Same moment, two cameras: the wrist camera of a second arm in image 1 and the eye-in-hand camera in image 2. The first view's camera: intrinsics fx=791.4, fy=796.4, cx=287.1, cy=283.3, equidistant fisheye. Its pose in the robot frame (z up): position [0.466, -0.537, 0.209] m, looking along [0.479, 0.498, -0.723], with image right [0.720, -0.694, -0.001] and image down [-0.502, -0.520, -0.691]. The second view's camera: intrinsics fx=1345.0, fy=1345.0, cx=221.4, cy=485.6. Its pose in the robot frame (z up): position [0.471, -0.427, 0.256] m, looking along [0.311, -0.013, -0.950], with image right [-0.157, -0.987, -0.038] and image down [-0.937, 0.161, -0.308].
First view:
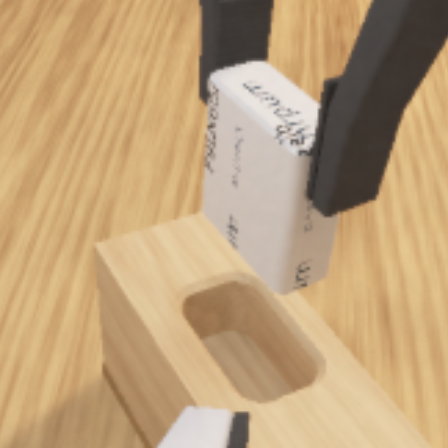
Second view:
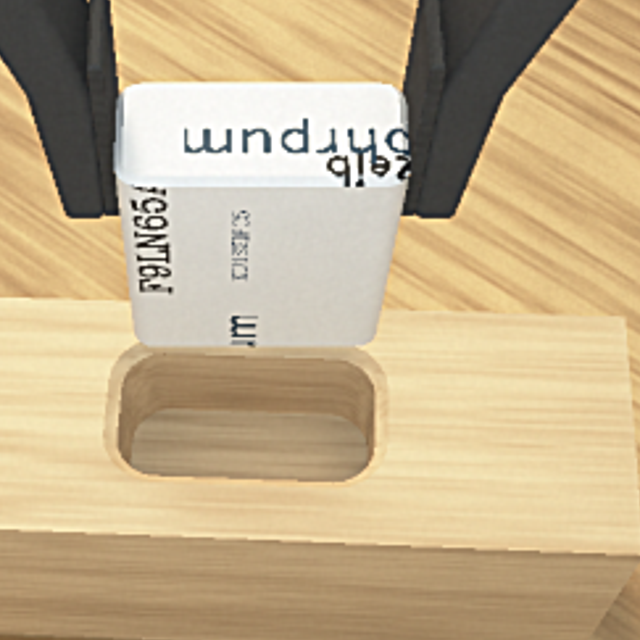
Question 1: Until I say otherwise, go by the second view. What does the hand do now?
Roll the grasped workpiece 3° clockwise, as seen from its rear end. Then push it straight in.
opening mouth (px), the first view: [247, 332]
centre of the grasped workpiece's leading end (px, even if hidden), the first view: [262, 243]
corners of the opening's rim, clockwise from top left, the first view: [172, 295], [245, 270], [329, 372], [250, 405]
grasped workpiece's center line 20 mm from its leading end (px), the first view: [271, 173]
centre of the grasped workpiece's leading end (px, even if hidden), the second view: [254, 303]
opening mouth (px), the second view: [246, 410]
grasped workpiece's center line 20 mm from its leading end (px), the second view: [258, 220]
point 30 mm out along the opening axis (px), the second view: [243, 309]
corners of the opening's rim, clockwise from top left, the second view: [124, 346], [376, 354], [375, 478], [111, 468]
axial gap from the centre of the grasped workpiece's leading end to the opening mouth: 30.9 mm
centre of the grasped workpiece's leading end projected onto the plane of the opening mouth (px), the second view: [256, 408]
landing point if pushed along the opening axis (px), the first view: [252, 336]
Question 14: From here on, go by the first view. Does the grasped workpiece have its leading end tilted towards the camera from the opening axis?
no
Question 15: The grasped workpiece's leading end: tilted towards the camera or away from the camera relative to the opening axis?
away
